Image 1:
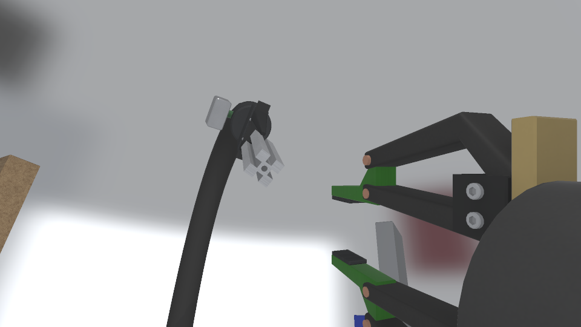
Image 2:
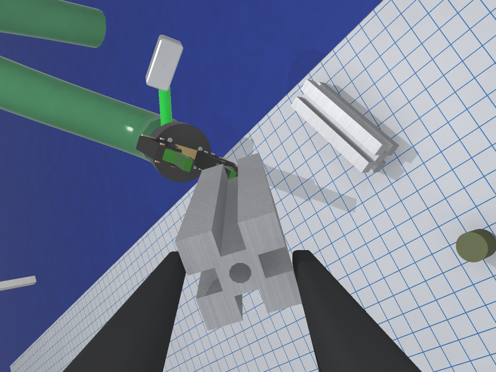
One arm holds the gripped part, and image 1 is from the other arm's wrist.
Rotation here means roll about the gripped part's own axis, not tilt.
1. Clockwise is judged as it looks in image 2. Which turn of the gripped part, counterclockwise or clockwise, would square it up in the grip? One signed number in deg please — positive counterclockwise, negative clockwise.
-17
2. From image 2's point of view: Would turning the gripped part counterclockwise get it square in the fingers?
no
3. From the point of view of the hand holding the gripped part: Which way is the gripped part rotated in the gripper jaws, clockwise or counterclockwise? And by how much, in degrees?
counterclockwise, 17°
